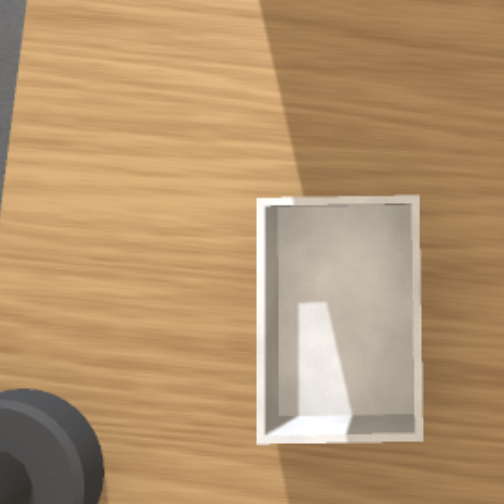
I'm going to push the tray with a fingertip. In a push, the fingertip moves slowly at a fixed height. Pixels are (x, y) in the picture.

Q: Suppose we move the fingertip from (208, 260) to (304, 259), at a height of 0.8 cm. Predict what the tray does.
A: It slides, and turns clockwise by about 15° (seen from above).
